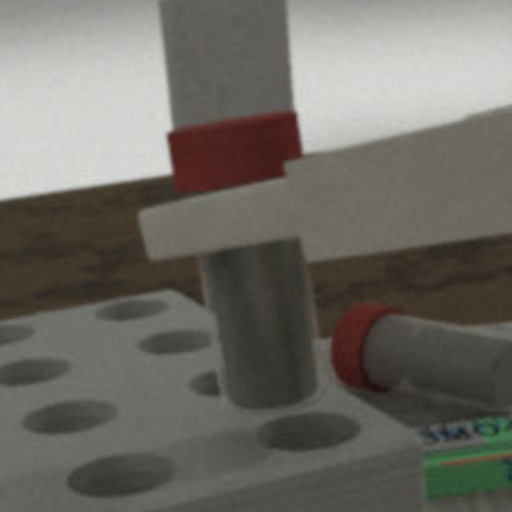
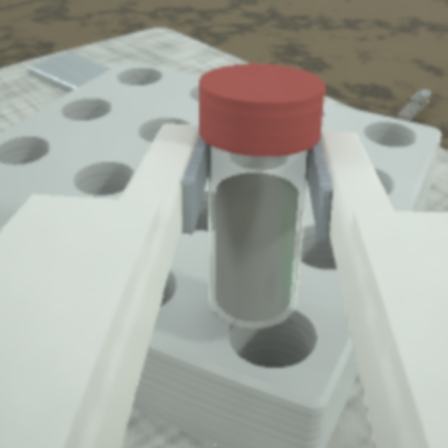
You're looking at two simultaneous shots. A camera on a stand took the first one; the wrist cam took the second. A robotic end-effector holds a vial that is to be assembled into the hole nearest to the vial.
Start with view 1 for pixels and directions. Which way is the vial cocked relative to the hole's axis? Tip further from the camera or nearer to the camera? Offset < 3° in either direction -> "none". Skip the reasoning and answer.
nearer
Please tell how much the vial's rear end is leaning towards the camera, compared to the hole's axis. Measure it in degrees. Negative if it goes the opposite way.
-4
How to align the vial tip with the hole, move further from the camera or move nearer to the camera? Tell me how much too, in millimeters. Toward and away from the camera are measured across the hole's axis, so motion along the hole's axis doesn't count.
further, 1.4 mm
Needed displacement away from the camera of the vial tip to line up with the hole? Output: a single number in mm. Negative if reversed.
1.4
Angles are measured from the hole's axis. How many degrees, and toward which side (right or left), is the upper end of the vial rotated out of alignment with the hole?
4° to the left
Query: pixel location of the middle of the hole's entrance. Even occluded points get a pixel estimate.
x=307, y=431
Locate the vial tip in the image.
x=275, y=401
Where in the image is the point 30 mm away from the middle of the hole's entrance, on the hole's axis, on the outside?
x=296, y=290
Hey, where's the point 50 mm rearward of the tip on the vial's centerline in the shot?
x=236, y=154
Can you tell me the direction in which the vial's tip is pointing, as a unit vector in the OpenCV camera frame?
[0.16, 0.95, 0.26]
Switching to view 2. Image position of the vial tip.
x=252, y=303
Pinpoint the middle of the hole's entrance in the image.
x=272, y=335
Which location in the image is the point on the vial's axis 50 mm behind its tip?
x=260, y=110
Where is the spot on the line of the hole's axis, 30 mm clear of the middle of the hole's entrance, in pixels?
x=279, y=240
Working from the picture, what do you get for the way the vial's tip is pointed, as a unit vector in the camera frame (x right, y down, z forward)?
[-0.06, 0.92, 0.38]
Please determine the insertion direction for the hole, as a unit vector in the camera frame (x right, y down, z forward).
[-0.06, 0.88, 0.47]
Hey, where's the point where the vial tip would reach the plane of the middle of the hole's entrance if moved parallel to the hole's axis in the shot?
x=252, y=324
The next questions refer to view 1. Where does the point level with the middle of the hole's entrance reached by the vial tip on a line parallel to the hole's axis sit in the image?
x=278, y=435
